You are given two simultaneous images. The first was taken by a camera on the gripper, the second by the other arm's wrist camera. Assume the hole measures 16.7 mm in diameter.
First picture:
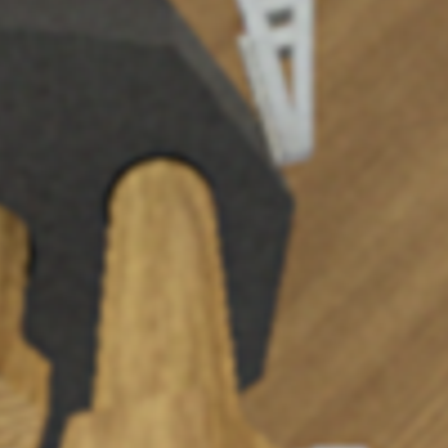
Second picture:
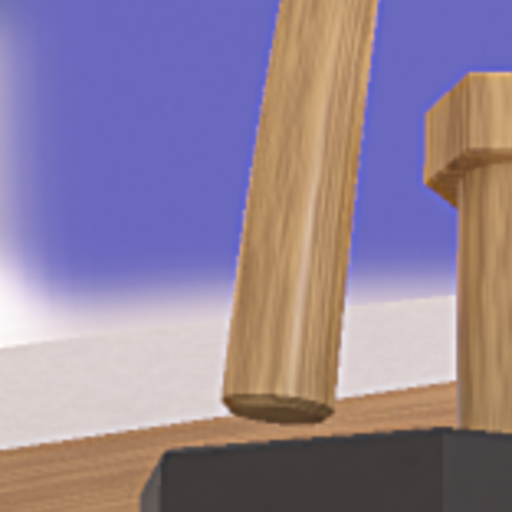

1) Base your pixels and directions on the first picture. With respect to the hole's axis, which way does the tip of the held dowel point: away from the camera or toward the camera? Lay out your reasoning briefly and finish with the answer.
If it were straight, the held dowel would be seen about 21° from end-on
It's seen about 19° from end-on
Its tail end leans 21 - 19 = 2° toward the camera, so its tip points away from the camera
Final answer: Away

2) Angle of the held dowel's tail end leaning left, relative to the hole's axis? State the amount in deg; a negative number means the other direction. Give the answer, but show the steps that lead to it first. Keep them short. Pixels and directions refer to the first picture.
Tip at [162, 206]
50 mm back along its center line: [165, 364]
If it were straight, that would be at [194, 374]
The difference has a component of 26.2 px left
At about 9.54 px/mm, that's 26.2 / 9.54 = 2.7 mm
Its tail end leans asin(2.7 / 50) = 3° that way, so its tip points right
Final answer: 3

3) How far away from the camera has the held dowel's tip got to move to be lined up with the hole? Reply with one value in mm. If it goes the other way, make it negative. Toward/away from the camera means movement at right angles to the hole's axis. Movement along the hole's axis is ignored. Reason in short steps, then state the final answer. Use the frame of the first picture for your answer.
The first picture: tip at [162, 206], hole at [160, 207]
The second picture: tip at [276, 415], hole at [282, 486]
Let g be the gap along the axis, d the offset away from the first picture's camera, and s the offset to the right in the first picture
s ≈ 0.3 mm
In the first picture it looks 0.0 mm out along the axis: 0.36 g + 0.93 d = 0.0
In the second picture it looks 8.5 mm out along the axis: 0.99 g - 0.15 d - 0.04 s = 8.5
Solving: g = 8.1 mm, d = -3.1 mm
Final answer: 3.1

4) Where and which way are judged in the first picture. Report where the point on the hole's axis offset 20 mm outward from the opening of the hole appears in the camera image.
[170, 260]

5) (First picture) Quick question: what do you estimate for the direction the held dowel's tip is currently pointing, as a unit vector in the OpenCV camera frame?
[-0.05, -0.28, 0.96]

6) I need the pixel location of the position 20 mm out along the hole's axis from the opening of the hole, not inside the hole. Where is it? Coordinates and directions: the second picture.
[290, 330]

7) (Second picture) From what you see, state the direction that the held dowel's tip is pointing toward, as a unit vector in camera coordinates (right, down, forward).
[-0.06, 0.97, -0.24]

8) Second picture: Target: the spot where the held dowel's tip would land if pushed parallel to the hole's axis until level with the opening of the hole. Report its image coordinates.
[273, 482]

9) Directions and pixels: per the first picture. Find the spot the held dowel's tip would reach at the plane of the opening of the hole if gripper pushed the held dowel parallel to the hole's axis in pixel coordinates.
[158, 187]
